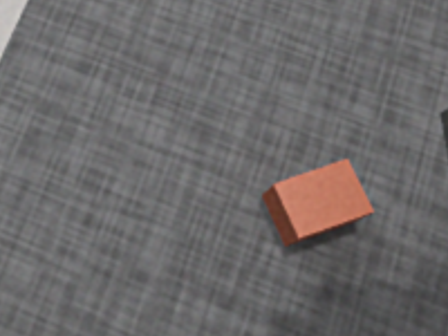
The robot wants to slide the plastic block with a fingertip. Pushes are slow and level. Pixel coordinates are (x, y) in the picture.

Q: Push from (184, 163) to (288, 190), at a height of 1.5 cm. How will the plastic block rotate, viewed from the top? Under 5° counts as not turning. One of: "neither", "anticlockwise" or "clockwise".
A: neither
